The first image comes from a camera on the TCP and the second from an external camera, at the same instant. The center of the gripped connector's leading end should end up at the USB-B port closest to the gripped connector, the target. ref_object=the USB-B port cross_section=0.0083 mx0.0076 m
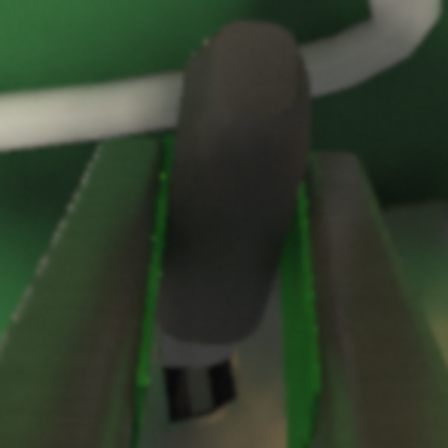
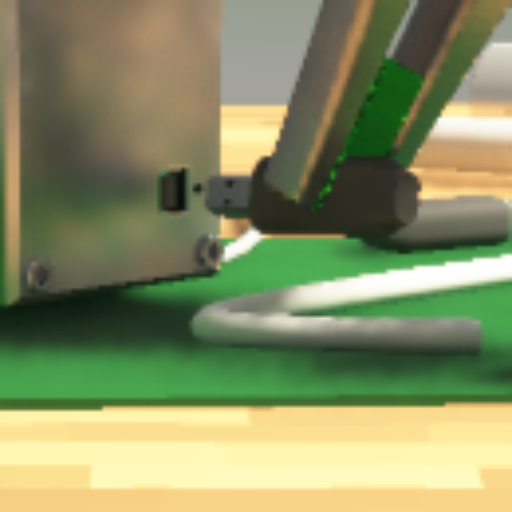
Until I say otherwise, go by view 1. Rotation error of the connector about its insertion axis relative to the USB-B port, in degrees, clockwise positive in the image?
+14

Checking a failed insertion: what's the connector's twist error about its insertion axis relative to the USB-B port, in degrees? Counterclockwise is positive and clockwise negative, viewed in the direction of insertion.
-14°

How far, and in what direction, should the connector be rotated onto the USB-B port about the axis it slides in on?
14 degrees counterclockwise

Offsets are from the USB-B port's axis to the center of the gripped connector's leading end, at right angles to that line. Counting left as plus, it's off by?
0.9 mm

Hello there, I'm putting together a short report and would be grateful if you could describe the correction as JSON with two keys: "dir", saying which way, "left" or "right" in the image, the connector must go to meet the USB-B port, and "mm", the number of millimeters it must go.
{"dir": "right", "mm": 0.9}

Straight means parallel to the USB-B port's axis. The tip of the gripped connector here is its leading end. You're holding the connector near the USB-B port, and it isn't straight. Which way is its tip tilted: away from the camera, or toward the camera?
away

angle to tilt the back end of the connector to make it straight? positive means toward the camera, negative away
-4°
